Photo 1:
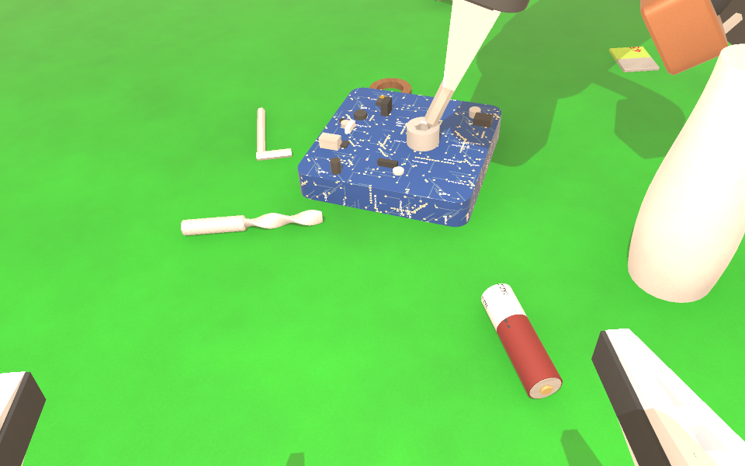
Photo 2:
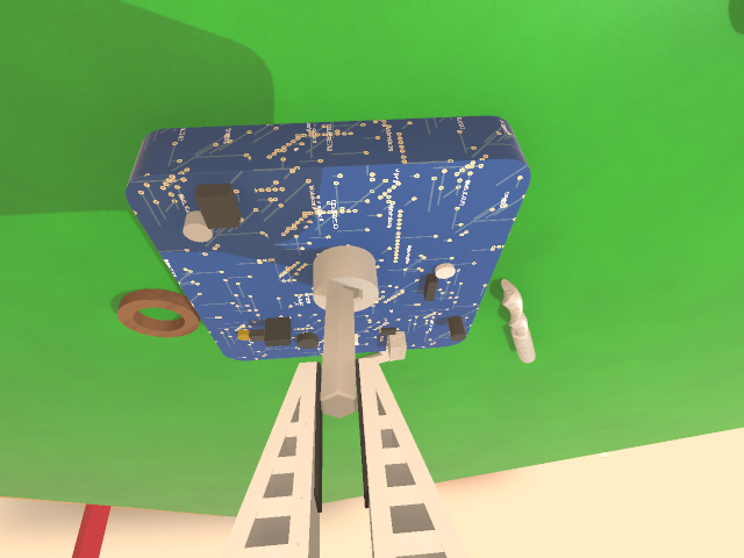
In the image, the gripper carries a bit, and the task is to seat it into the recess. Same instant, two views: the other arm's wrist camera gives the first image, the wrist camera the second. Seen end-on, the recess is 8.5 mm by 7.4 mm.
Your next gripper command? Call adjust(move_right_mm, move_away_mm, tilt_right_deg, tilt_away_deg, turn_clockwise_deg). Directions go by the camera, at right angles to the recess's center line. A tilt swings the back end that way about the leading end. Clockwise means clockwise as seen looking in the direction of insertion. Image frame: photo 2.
adjust(1.6, 3.9, 2, 22, 0)
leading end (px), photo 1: (430, 121)
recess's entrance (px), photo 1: (423, 125)
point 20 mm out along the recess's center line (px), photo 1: (423, 93)
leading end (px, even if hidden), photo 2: (340, 297)
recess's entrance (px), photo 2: (346, 296)
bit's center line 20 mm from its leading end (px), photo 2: (339, 348)
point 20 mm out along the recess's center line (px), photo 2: (350, 363)
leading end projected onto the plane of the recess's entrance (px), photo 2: (339, 288)
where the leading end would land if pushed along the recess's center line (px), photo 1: (430, 125)
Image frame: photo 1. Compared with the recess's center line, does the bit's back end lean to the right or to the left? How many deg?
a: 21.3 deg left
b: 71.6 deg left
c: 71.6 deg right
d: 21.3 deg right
d
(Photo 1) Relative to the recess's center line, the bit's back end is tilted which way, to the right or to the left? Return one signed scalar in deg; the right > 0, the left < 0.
21.3
